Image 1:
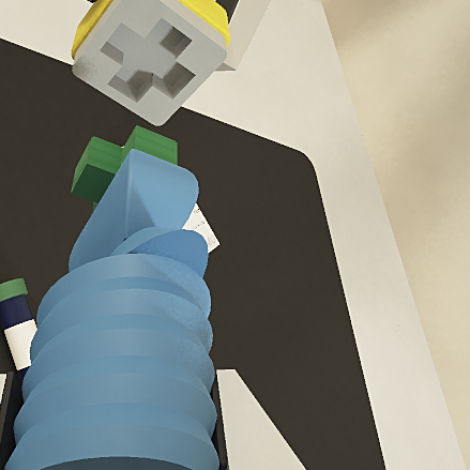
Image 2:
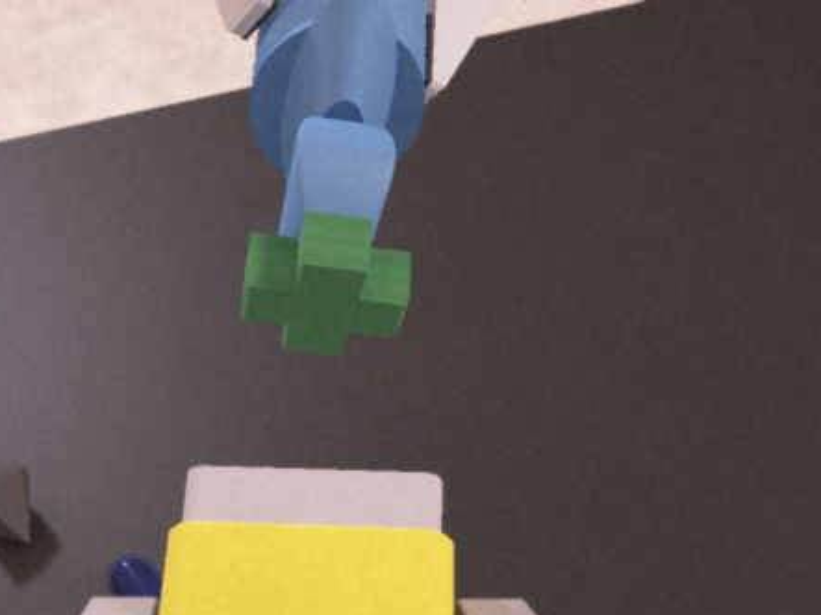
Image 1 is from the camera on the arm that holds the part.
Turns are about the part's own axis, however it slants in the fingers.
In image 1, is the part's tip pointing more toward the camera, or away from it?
Away
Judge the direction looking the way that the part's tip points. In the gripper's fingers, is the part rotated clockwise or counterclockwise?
Clockwise
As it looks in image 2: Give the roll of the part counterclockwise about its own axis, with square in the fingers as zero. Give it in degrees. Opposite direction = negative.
26
